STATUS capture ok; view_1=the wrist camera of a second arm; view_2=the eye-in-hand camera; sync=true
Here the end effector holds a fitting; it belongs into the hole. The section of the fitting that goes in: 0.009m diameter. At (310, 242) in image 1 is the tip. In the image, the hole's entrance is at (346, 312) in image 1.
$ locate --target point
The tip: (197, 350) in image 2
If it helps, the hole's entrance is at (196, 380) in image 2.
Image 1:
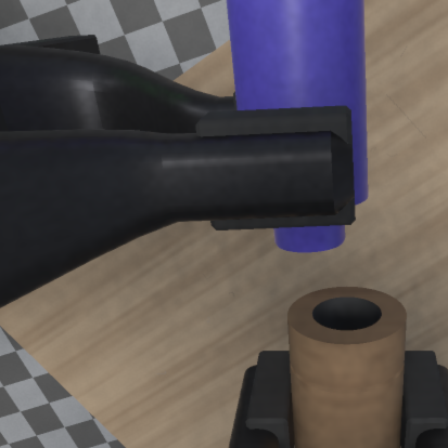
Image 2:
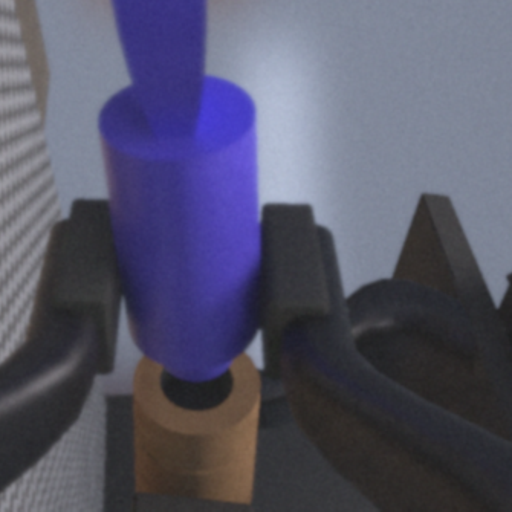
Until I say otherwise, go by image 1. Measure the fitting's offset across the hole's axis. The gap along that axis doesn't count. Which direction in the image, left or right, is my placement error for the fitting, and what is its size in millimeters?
Left, 4.6 mm
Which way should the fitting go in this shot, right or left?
It should go right.
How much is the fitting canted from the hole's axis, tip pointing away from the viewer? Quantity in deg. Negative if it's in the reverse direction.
-5
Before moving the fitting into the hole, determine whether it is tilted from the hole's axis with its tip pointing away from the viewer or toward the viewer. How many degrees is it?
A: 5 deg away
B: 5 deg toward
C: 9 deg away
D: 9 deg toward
B
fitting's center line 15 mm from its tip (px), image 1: (302, 120)
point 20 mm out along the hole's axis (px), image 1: (346, 167)
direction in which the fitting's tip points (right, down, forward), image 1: [0.04, 0.93, 0.37]
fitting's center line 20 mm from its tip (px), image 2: (185, 217)
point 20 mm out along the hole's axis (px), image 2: (199, 259)
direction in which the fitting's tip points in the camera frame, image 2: [0.07, 0.85, 0.53]
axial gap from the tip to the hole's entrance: 10.3 mm
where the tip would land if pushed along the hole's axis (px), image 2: (195, 410)
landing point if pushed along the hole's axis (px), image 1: (312, 312)
